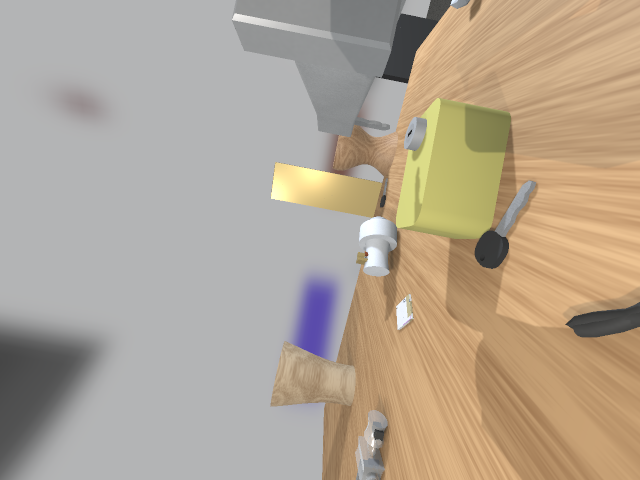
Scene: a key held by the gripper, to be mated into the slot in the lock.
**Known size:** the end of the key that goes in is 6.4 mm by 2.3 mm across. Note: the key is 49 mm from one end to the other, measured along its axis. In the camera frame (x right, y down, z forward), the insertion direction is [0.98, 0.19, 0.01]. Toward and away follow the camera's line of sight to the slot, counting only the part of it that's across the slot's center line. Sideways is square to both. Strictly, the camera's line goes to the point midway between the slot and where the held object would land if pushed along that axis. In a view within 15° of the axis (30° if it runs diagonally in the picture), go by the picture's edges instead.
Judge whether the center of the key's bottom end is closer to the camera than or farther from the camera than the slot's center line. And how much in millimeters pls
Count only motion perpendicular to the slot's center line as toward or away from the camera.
Hard to tell from this view: probably between 6.0 mm closer and 6.0 mm farther. I'd look again from closer, or from another side.
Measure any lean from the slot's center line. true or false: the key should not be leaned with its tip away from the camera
true
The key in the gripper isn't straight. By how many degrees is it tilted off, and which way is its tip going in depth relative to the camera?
12°, tip away from the camera
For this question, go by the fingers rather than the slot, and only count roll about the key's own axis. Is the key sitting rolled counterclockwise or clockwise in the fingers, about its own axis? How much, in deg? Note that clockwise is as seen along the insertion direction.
Hard to tell from this view: probably between 14° clockwise and 30° counterclockwise. A closer look or another angle would help.
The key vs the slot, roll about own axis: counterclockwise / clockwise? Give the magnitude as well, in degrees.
Hard to tell from this view: somewhere between 29° clockwise and 14° counterclockwise. I'd look again from closer, or from another side.
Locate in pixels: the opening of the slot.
(409, 133)
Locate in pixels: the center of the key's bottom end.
(389, 127)
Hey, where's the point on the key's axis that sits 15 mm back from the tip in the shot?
(368, 123)
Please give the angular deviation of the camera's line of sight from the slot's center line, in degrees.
75
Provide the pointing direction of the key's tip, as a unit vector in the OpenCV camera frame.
[0.97, 0.09, 0.21]
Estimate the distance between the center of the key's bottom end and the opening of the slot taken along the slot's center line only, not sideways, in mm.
14.9
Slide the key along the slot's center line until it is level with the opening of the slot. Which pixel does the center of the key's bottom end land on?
(411, 132)
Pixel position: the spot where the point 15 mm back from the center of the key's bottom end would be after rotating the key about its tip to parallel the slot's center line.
(367, 123)
